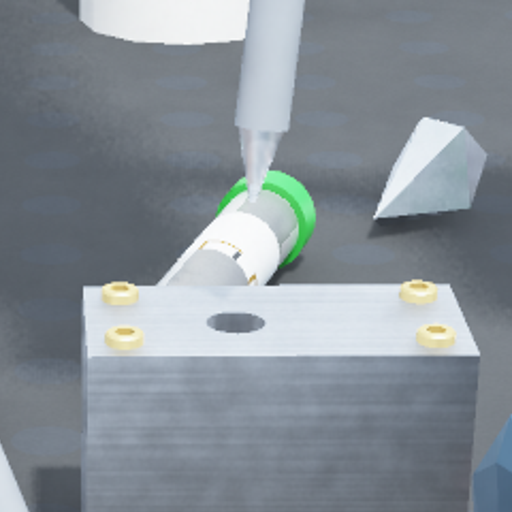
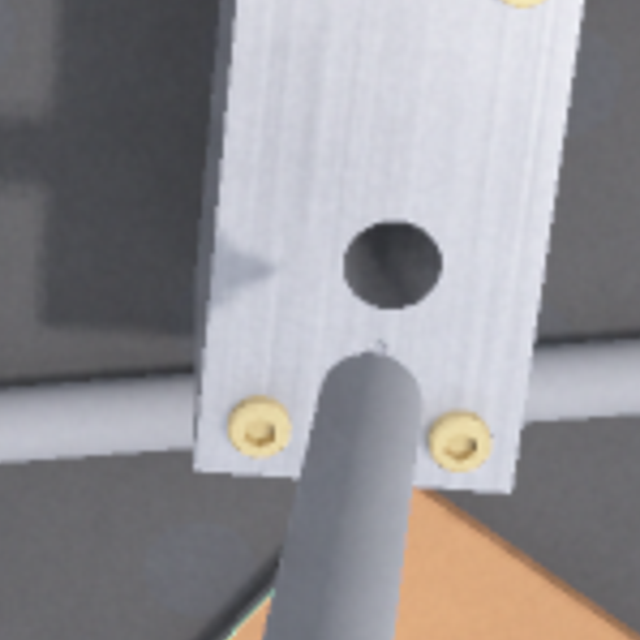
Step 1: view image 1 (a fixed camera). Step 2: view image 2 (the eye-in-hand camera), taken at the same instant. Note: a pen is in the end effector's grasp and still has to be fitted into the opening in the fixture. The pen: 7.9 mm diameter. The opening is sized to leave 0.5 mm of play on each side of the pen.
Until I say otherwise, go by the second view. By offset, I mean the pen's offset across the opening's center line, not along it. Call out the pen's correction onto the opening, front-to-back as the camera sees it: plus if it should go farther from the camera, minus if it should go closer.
+2.6 mm
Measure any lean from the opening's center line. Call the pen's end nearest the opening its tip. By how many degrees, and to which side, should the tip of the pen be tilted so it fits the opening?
7° to the left
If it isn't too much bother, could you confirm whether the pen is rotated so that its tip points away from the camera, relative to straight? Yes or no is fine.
Yes
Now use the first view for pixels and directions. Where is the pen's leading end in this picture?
[252, 202]
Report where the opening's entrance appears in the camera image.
[235, 322]
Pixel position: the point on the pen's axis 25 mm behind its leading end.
[273, 30]
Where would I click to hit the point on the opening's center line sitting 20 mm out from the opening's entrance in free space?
[240, 193]
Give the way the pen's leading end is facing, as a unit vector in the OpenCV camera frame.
[-0.09, 0.96, 0.28]
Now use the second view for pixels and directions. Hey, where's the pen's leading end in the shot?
[380, 344]
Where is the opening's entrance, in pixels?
[392, 265]
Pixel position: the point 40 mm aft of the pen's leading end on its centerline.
[336, 591]
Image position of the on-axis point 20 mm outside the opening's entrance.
[412, 382]
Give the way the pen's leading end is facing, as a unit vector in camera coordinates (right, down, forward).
[0.15, -0.22, 0.96]
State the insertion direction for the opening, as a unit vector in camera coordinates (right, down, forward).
[0.00, -0.33, 0.94]
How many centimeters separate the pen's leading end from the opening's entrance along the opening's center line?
1.78 cm
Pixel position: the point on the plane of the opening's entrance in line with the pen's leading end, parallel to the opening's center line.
[365, 243]
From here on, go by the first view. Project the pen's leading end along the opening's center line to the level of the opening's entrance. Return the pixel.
[247, 316]
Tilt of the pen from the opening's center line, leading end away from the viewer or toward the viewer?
Toward
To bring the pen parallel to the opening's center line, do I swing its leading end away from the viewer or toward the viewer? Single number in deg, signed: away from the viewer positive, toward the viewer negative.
9
